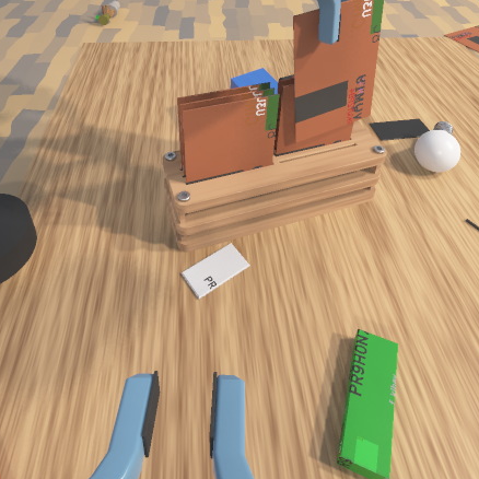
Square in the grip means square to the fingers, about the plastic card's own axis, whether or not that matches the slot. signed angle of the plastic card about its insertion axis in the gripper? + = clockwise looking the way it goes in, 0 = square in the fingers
+31°
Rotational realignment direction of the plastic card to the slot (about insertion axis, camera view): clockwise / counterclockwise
clockwise
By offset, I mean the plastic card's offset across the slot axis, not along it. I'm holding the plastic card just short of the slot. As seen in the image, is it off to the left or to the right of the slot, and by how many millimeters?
To the right, 6.6 mm
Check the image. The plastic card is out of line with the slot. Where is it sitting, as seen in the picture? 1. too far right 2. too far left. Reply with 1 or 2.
1
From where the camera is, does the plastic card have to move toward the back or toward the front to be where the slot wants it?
front
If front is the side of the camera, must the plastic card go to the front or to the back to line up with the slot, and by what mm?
To the front, 8.6 mm.
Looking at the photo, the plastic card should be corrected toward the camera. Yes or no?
Yes
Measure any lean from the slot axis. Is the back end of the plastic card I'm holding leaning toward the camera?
Yes.
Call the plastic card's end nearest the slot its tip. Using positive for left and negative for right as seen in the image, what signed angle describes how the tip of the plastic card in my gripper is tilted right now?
-6°
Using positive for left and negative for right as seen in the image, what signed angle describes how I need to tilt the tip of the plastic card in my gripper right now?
6°
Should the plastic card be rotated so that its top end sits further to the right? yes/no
yes
